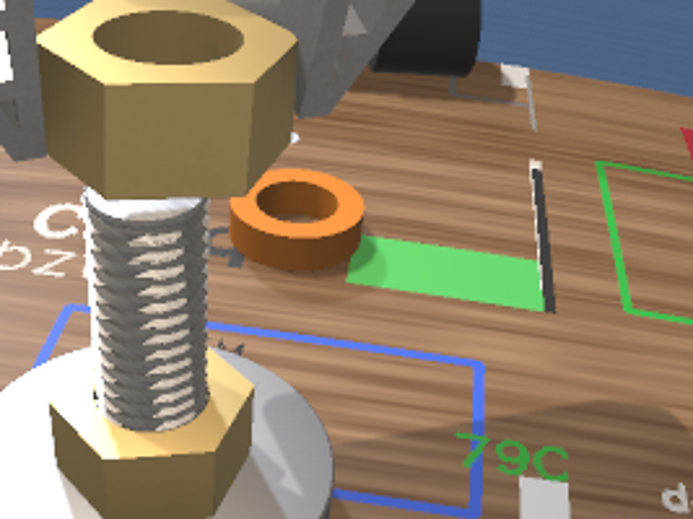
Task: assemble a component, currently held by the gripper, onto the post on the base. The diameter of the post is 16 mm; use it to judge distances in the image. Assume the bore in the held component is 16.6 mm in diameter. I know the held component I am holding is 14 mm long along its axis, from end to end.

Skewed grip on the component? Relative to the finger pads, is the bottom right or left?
left

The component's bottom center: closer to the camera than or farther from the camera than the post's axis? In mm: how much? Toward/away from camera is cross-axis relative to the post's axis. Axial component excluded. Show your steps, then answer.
Bottom at (165,144), post at (145,189)
Gap along the axis ≈ 8.6 mm
Pushed straight on, it lands at (165,207)
Its miss has a component of 18.6 px closer to the camera
Scale that way ≈ 4.18 px/mm
Offset = 18.6 / 4.18 = 4.4 mm
Final answer: closer, 4.4 mm

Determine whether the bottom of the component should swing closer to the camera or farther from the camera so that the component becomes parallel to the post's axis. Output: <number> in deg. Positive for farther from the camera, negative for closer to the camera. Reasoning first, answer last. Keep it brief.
Bottom at (165,144)
10 mm back along its center line: (167,65)
If it were straight, that would be at (164,66)
The difference has a component of 0.3 px farther from the camera
At about 3.56 px/mm, that's 0.3 / 3.56 = 0.1 mm
Its tail end leans asin(0.1 / 10) = 1° that way, so its bottom points closer to the camera
Final answer: +1
